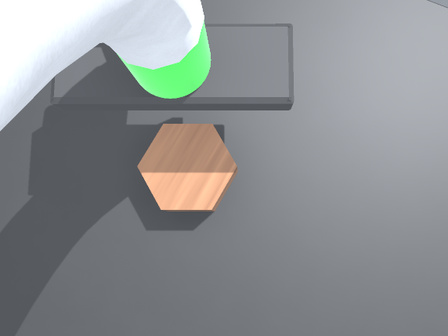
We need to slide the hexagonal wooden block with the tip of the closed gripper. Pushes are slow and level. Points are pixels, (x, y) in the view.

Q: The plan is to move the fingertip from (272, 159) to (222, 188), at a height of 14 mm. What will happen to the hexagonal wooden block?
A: It slides, and turns clockwise by about 20° (seen from above).
